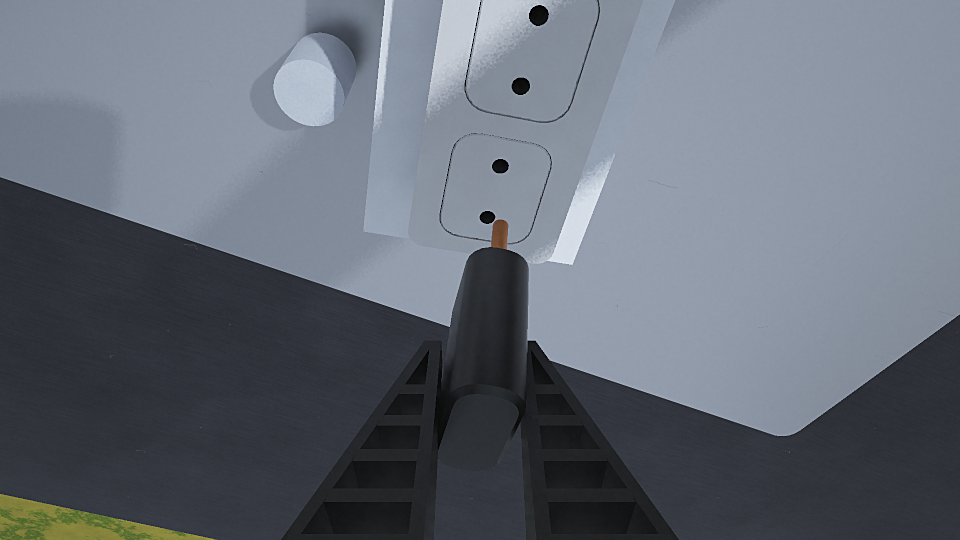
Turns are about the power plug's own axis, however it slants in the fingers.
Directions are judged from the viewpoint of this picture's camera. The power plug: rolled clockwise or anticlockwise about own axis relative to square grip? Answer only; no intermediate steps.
Clockwise
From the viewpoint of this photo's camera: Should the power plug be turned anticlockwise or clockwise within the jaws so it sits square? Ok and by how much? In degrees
Anticlockwise, 13 deg
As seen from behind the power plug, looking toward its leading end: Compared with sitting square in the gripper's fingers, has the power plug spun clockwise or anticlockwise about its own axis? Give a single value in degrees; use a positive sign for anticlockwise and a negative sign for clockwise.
-13
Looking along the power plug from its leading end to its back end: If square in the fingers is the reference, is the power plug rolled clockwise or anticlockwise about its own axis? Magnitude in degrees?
Anticlockwise, 13 deg
